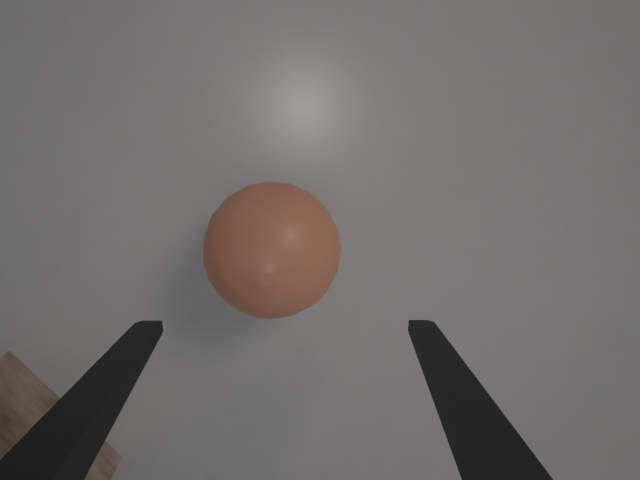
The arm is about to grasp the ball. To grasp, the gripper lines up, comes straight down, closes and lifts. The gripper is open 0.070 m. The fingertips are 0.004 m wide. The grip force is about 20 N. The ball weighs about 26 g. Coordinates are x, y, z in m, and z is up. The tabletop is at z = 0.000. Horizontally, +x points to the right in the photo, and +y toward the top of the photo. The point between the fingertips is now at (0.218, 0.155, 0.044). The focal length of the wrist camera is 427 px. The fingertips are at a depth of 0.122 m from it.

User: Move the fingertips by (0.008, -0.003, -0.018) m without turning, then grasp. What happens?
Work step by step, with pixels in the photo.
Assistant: Open fingertips: (207, 303) and (420, 303)
Their height above the table: 0.026 m
Way in: clear.
The fingers overlap it by 0.011 m from their tips.
They only catch its edge, so the first finger pushes it aside.
Answer: A finger catches its edge, and pushes it aside.
